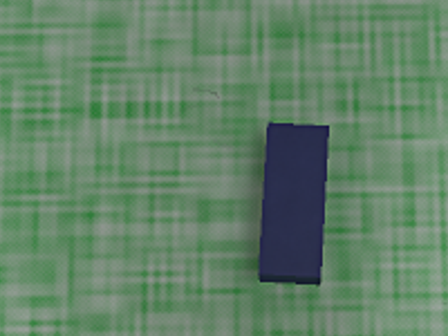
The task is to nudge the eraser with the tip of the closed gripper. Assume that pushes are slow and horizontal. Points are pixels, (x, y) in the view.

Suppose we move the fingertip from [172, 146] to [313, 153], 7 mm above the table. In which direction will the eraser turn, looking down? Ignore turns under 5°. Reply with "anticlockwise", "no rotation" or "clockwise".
clockwise
